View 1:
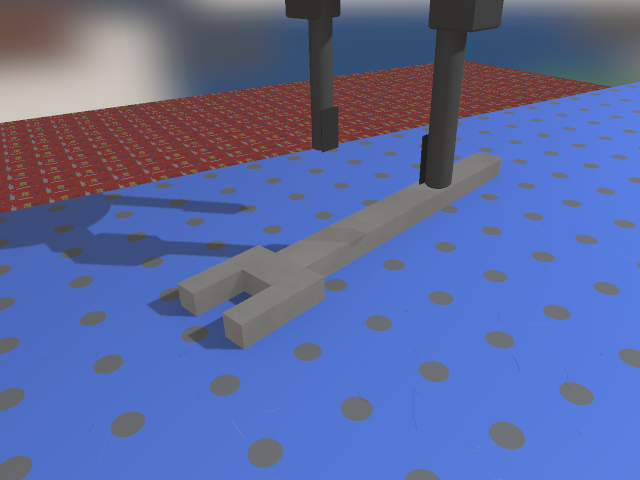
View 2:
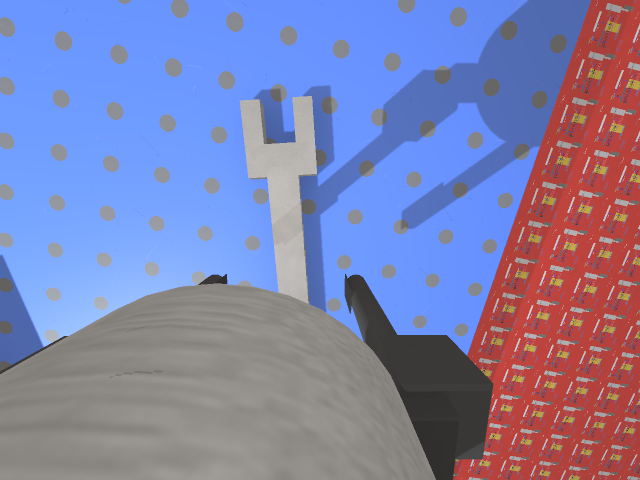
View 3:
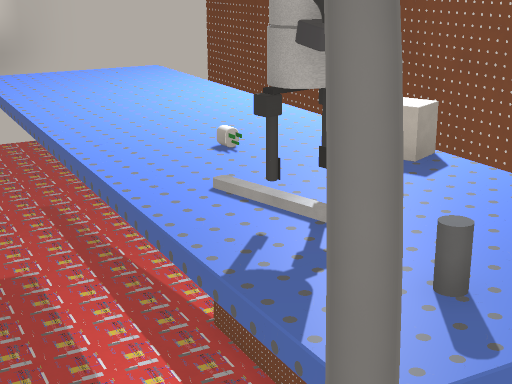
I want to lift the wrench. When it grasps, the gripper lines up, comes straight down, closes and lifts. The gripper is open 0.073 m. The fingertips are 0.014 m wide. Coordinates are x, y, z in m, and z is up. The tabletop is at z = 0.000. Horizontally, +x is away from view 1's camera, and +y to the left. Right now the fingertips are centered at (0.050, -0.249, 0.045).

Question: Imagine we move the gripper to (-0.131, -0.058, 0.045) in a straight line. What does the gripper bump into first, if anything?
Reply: The plastic cylinder
